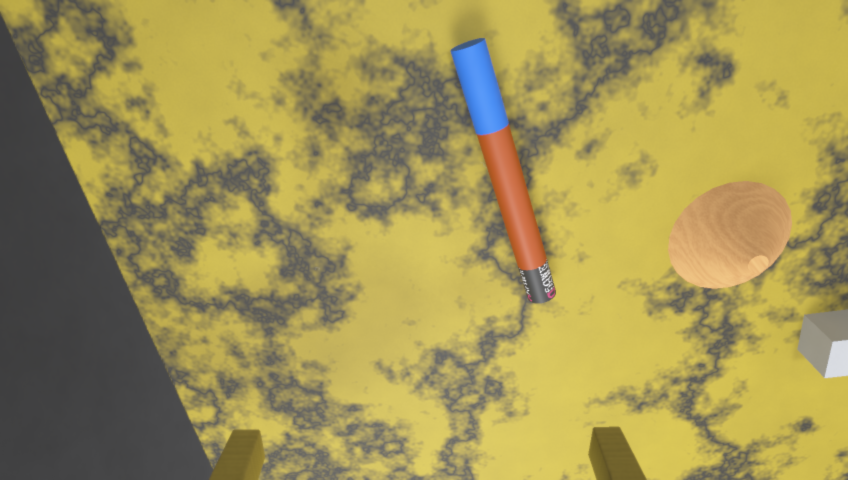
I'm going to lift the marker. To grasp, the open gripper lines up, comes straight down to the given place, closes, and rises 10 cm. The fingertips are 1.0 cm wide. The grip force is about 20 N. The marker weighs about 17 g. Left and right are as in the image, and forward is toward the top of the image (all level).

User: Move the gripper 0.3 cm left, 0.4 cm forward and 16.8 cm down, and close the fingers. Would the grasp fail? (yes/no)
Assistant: yes
